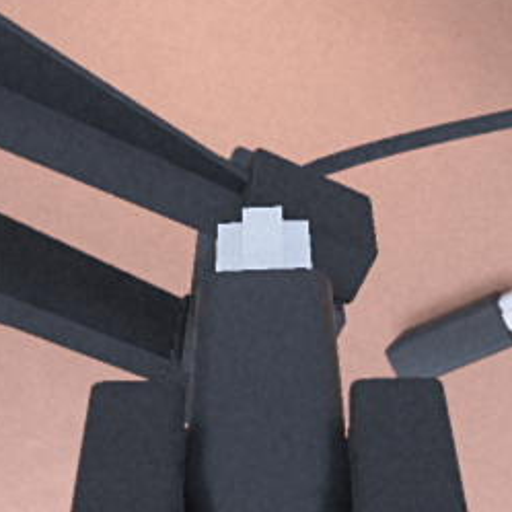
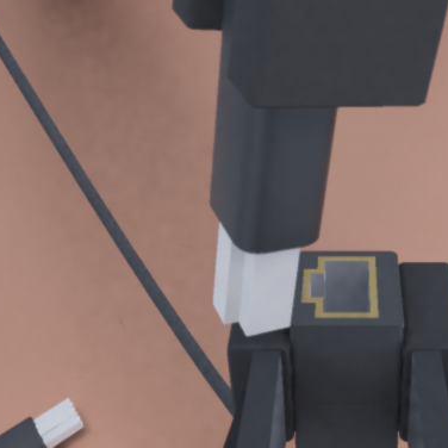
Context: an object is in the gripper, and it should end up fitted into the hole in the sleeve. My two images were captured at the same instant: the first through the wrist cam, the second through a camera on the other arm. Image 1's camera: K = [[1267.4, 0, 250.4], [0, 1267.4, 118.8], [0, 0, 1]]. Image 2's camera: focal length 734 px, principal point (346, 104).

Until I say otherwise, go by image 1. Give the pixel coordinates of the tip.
(264, 242)

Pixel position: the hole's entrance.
(263, 343)

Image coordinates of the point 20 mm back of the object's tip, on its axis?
(265, 334)

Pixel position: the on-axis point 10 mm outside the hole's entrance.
(263, 380)

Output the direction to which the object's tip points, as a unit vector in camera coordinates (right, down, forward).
[0.00, -0.45, 0.89]

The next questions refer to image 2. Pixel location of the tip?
(253, 307)

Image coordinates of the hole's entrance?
(346, 285)

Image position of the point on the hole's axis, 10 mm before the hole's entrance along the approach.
(346, 233)

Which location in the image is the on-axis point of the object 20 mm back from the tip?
(266, 190)

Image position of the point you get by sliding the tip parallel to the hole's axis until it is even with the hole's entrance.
(254, 313)

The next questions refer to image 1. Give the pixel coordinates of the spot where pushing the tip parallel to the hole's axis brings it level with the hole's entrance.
(263, 239)

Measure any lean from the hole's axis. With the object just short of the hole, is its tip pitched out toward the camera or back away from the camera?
Out toward the camera

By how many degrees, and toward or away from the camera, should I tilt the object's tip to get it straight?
9 degrees, away from the camera.

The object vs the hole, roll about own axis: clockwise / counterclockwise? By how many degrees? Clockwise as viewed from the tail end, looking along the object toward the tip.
27° counterclockwise

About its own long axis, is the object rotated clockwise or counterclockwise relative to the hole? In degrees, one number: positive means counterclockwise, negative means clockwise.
27

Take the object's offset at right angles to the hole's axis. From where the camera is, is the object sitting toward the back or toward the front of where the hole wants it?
front
